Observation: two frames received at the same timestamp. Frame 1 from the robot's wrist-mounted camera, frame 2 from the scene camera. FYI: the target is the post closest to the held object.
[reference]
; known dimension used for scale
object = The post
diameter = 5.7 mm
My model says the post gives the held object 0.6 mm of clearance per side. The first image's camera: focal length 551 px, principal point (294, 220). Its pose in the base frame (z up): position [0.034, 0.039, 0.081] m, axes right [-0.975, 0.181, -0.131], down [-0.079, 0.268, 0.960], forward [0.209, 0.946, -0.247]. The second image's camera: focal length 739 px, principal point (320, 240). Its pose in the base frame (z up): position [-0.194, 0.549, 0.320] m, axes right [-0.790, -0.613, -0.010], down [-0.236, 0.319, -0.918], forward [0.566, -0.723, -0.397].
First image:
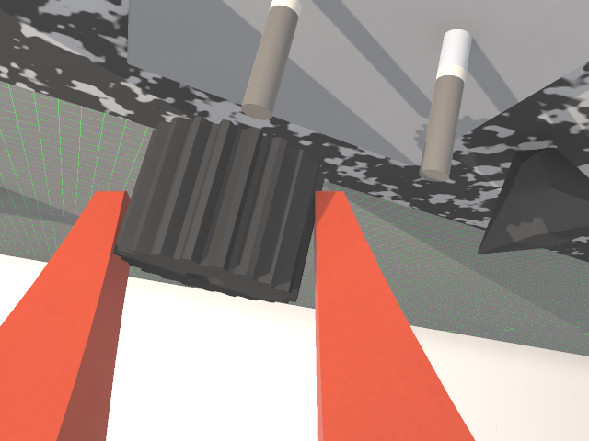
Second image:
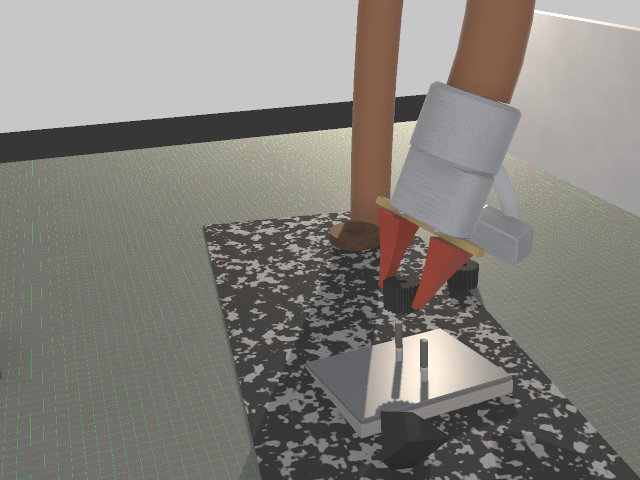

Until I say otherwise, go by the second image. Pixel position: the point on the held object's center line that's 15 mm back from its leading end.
(402, 288)
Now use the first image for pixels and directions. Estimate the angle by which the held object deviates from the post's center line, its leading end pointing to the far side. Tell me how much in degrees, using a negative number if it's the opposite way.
0
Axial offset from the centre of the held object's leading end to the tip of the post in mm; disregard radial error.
11 mm
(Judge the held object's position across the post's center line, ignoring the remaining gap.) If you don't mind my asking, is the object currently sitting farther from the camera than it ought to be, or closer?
closer
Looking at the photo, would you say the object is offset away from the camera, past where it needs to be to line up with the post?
No
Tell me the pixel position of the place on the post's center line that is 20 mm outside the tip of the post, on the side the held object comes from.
(227, 216)
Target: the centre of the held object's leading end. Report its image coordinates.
(239, 160)
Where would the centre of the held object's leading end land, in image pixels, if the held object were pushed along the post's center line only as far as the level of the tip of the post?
(256, 99)
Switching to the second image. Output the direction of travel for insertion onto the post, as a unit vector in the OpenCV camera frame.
[0.05, 0.95, 0.31]
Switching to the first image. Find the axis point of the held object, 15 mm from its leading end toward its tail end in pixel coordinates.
(215, 246)
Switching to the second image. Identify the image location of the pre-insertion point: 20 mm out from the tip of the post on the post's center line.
(398, 297)
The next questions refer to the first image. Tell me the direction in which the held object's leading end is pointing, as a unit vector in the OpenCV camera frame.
[0.22, -0.94, 0.27]
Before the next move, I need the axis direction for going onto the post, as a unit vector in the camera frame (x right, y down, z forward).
[0.23, -0.93, 0.27]
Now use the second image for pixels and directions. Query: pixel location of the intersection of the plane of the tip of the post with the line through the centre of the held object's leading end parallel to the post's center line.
(402, 320)
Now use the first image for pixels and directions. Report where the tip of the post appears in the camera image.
(256, 112)
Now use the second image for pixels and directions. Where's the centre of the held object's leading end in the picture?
(402, 306)
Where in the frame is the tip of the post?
(398, 322)
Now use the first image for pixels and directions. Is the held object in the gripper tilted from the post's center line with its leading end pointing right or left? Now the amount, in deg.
0°
